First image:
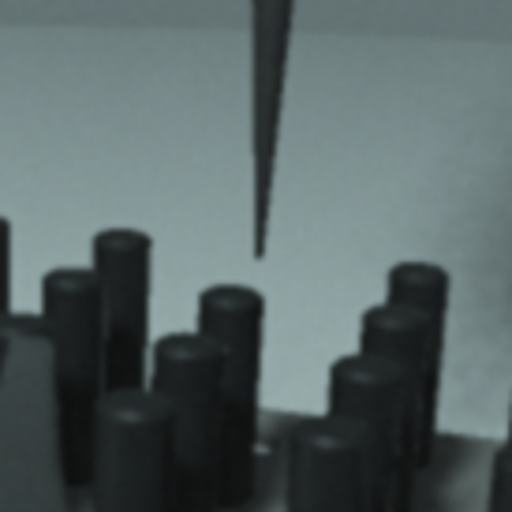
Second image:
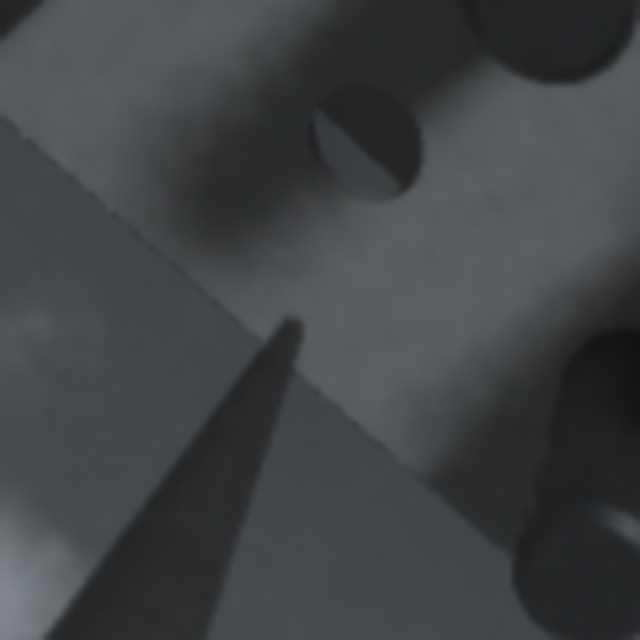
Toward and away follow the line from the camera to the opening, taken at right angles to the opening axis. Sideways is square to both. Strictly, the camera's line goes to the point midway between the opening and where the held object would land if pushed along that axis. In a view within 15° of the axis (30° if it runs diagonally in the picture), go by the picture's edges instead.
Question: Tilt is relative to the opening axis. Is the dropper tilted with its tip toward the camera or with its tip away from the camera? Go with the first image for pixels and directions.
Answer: It's tilted 2° with its tip toward the camera.
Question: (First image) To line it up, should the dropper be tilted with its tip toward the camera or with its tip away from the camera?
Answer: Tilt it 2° with its tip away from the camera.
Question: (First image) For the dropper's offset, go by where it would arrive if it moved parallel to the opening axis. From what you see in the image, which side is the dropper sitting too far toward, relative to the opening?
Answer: The left
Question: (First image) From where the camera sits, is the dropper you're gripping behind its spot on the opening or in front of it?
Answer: Behind
